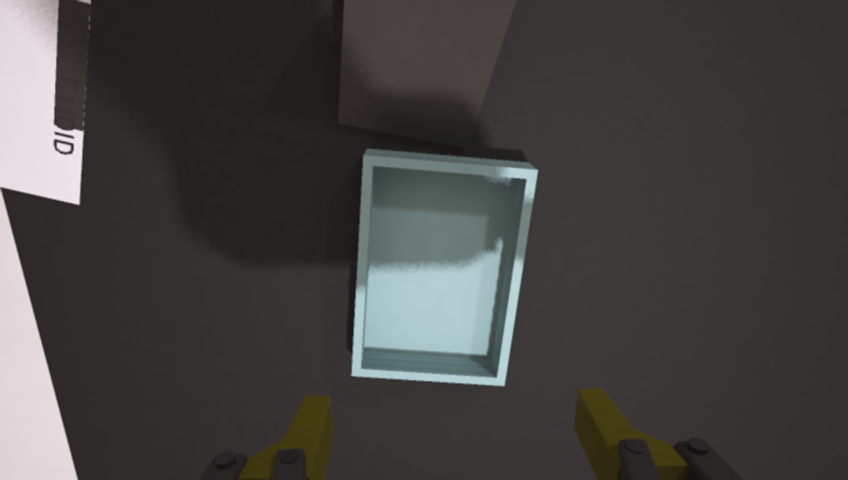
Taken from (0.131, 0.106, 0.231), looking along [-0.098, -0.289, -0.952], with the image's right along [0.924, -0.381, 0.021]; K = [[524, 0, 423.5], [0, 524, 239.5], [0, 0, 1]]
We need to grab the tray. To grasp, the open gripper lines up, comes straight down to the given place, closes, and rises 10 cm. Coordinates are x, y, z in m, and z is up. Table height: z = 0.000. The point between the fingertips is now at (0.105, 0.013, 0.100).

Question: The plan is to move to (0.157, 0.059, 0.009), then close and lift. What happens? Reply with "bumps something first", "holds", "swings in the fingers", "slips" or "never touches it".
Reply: bumps something first
